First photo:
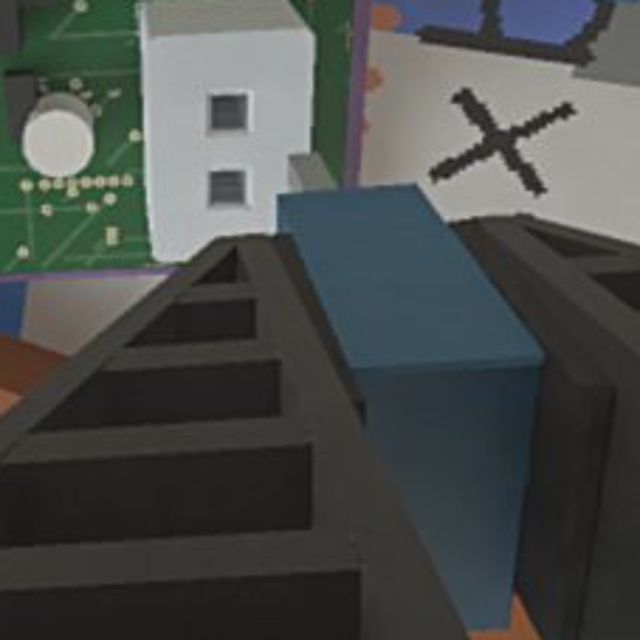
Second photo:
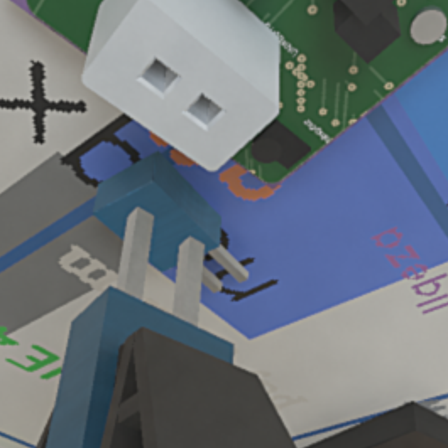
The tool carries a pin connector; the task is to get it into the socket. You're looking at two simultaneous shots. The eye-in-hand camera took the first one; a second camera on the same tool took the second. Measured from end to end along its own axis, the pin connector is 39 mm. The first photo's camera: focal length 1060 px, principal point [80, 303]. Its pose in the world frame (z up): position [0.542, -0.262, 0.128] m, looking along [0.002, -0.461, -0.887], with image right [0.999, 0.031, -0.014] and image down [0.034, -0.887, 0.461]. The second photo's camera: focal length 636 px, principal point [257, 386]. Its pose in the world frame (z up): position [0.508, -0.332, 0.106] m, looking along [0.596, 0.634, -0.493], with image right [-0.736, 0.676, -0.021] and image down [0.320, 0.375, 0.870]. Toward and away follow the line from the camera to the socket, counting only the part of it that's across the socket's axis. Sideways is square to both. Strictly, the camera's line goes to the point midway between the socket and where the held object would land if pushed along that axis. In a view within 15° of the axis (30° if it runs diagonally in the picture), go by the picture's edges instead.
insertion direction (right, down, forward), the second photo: [0.02, -0.87, 0.49]

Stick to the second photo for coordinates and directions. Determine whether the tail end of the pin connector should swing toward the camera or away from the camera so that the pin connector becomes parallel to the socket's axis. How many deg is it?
0 deg

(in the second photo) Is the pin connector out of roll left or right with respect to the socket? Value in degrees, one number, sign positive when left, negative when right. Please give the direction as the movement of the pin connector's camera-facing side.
2

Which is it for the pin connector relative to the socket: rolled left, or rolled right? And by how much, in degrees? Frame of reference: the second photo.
left, 2 deg
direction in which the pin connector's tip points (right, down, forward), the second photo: [0.02, -0.87, 0.49]
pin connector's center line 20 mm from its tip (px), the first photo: [354, 330]
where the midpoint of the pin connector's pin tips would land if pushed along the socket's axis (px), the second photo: [180, 120]
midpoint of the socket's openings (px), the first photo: [229, 151]
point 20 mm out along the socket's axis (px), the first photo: [255, 230]
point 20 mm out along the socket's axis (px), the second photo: [169, 196]
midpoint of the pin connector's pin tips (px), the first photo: [301, 213]
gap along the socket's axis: 22.1 mm

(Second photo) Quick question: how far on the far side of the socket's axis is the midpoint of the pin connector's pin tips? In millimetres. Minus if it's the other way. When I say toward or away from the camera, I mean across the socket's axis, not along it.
4.1

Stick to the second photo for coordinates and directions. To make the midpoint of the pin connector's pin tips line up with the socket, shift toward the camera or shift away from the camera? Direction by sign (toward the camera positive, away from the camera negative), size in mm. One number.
4.1
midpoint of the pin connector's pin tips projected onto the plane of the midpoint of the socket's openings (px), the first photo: [264, 128]
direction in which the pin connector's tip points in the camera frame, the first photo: [0.01, -0.46, 0.89]
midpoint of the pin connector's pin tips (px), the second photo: [167, 231]
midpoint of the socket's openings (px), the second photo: [182, 96]

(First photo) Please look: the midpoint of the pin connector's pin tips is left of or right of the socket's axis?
right

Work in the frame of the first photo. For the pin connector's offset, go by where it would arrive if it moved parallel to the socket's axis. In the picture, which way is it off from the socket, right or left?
right
